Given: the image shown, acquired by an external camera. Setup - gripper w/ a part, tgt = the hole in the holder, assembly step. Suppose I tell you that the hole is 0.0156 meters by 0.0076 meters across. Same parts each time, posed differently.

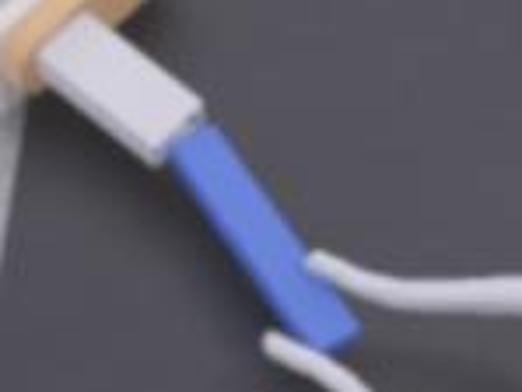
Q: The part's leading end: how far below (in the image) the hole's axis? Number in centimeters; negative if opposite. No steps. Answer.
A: -0.08
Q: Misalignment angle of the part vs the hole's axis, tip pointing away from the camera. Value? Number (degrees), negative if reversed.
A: 7
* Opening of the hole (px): (179, 135)

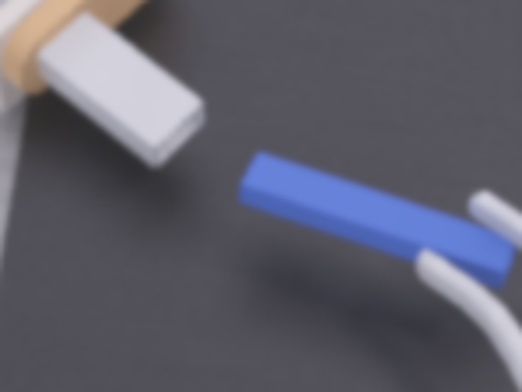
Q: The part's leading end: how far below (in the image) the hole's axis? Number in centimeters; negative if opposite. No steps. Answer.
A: -0.29
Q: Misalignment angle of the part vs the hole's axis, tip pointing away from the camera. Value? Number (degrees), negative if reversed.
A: -8
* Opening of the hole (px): (179, 135)

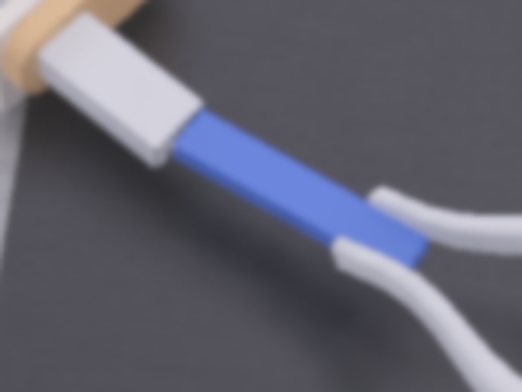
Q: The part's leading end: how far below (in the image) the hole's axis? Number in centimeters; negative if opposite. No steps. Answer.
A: -0.19
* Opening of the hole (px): (179, 135)

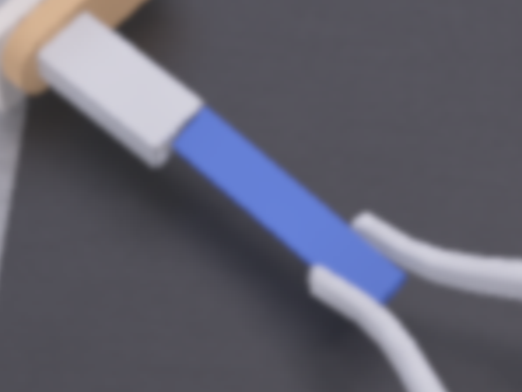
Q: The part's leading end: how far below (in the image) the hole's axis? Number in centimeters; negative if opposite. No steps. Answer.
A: -0.37
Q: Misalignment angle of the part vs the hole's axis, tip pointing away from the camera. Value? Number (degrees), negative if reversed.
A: 0
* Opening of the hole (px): (179, 135)

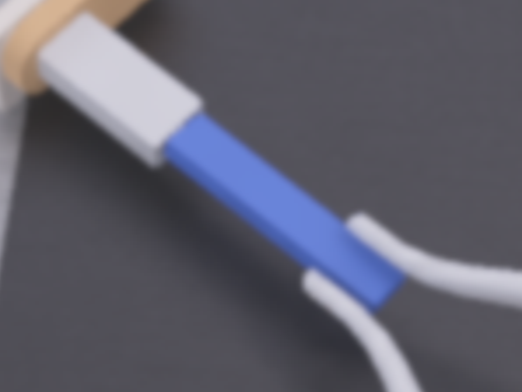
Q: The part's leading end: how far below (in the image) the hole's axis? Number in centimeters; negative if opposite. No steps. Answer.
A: -0.08
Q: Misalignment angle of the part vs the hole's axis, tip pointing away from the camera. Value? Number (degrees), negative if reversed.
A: 1
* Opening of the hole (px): (179, 135)
